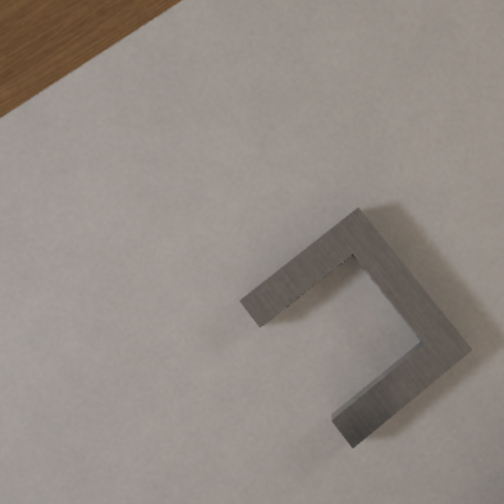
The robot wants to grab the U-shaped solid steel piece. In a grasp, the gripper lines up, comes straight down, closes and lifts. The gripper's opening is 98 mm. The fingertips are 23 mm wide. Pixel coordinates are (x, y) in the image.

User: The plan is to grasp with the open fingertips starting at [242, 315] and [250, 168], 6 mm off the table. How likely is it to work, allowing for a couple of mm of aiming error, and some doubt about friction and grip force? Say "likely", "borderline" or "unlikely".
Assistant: unlikely
